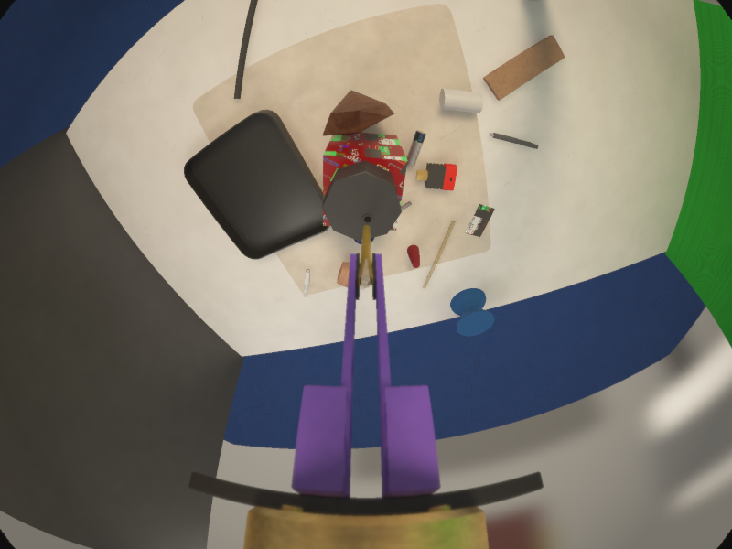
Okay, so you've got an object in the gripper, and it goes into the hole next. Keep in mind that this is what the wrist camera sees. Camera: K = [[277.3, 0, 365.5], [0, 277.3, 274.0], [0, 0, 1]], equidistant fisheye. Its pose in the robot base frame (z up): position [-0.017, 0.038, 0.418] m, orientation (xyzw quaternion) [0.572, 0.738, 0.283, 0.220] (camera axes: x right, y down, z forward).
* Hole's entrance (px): (367, 219)
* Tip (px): (366, 228)
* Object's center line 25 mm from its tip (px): (366, 232)
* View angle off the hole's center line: 31 degrees
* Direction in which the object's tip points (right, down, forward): [0.00, -0.31, 0.95]
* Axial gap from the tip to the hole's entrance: 9.5 mm
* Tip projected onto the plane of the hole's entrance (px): (366, 223)
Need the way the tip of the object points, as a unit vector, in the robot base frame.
[0.39, 0.11, -0.91]
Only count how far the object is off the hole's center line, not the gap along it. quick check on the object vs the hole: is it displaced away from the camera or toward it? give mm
away from the camera, 4.0 mm
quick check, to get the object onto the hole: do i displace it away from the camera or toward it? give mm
toward the camera, 4.0 mm
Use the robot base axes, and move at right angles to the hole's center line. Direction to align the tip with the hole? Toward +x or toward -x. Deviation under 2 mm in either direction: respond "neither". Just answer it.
-x
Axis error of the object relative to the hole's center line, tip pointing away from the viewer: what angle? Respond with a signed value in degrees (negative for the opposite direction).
+24
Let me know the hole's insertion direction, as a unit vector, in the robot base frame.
[0.00, 0.00, -1.00]
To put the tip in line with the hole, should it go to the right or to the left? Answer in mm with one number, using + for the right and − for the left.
+1.2
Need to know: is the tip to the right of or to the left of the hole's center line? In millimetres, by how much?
1.2 mm left
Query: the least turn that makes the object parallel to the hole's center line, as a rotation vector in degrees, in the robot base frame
[-6, 23, 0]
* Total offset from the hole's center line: 4.1 mm
